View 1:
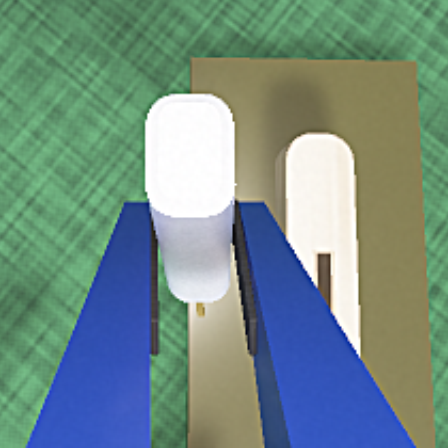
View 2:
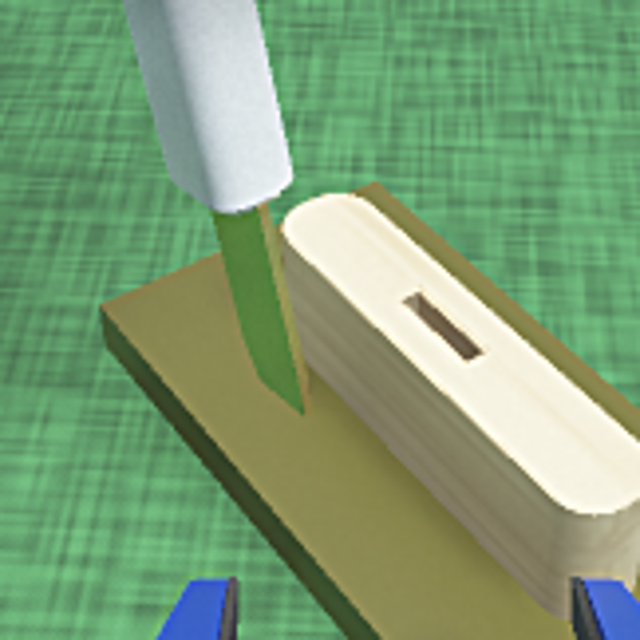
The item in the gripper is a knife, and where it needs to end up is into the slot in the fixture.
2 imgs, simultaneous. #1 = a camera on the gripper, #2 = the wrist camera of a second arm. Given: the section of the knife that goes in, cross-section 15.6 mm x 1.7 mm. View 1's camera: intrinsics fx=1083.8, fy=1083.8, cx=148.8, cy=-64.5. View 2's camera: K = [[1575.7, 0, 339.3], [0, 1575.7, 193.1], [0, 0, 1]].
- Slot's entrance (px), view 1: (324, 289)
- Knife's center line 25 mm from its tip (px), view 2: (252, 265)
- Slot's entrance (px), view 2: (442, 322)

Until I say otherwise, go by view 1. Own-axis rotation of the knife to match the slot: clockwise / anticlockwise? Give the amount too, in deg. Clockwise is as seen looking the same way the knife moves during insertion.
1.1 degrees clockwise
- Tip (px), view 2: (284, 397)
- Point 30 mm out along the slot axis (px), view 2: (448, 178)
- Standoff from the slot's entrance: 1 mm
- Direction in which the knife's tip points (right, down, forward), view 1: [0.06, 0.46, 0.89]
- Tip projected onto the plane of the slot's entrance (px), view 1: (200, 288)
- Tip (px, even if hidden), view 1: (200, 289)
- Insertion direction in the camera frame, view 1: [0.00, 0.28, 0.96]
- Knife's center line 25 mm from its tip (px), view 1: (199, 269)

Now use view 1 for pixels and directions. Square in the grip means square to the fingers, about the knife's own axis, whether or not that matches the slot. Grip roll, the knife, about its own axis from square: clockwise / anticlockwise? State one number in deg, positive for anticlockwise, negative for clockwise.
-0.3

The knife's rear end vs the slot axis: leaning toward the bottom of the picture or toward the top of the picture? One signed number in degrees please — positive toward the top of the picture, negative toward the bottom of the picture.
+11.5

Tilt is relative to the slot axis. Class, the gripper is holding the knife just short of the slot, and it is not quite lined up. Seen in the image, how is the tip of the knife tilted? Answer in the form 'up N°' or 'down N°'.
down 11.5°

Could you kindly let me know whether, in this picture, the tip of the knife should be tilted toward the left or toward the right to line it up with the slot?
The tip should be tilted toward the left.

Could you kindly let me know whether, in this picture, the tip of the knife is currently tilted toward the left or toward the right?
The tip is tilted toward the right.
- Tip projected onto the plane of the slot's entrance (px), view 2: (285, 404)
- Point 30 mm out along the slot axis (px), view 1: (345, 294)

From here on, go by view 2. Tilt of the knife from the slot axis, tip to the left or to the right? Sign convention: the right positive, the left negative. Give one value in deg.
+9.5
